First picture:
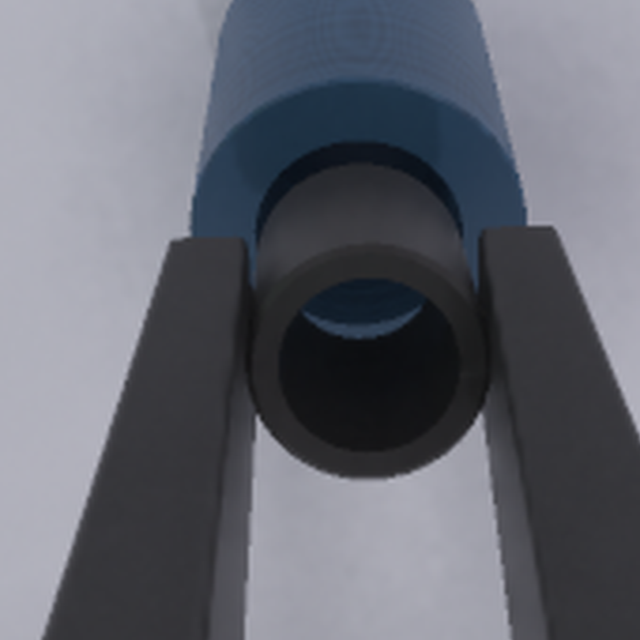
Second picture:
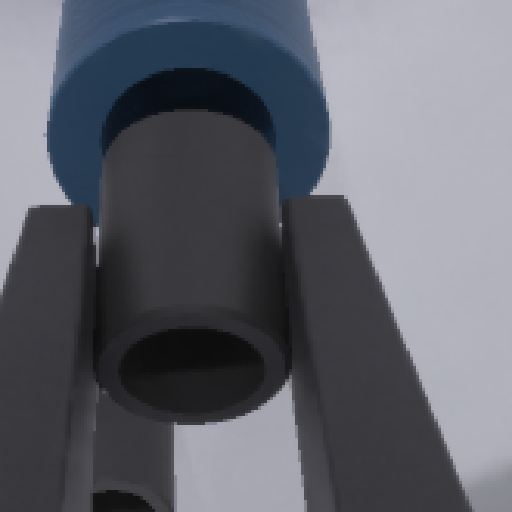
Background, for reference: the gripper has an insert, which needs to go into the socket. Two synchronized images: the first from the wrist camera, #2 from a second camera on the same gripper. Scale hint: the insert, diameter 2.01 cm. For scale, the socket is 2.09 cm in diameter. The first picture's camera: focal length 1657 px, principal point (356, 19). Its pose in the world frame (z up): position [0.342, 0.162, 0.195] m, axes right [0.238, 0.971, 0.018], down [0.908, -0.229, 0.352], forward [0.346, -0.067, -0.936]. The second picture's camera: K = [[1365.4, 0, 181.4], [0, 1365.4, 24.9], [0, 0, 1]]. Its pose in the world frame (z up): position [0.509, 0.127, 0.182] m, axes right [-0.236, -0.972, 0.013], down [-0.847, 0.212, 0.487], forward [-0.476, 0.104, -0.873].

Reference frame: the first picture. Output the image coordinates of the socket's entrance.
(358, 234)
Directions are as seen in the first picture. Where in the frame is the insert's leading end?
(360, 265)
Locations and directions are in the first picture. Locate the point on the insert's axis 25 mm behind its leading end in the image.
(368, 356)
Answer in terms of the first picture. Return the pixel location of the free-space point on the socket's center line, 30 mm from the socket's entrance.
(366, 405)
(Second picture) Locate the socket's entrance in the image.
(188, 142)
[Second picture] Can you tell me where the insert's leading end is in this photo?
(189, 172)
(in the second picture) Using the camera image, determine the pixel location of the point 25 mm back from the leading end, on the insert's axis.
(191, 353)
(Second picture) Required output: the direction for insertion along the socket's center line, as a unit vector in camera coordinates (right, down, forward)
[-0.01, -0.49, 0.87]
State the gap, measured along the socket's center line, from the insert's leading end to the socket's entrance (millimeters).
6.1 mm
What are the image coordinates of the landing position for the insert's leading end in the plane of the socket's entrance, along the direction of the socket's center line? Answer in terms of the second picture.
(188, 142)
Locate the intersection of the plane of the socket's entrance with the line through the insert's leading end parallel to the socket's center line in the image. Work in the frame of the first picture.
(358, 235)
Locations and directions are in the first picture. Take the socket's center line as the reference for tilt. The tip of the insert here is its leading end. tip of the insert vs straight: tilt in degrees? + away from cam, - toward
+12°
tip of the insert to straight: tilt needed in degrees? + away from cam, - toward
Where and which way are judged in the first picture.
-12°
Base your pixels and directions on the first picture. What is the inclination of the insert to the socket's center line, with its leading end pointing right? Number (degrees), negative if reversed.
-1
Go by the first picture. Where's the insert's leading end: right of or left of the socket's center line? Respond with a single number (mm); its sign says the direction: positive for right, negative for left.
0.0
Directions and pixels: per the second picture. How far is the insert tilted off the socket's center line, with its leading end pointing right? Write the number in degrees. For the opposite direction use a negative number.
1
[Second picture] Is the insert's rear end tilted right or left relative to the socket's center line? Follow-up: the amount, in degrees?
left, 1 deg
